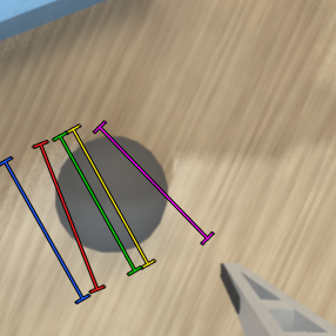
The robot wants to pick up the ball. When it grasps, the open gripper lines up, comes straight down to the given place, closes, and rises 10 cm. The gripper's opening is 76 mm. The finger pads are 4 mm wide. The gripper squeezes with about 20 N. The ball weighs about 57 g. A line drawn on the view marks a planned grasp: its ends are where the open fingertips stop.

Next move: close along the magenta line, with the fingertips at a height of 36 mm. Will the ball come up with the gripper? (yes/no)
no
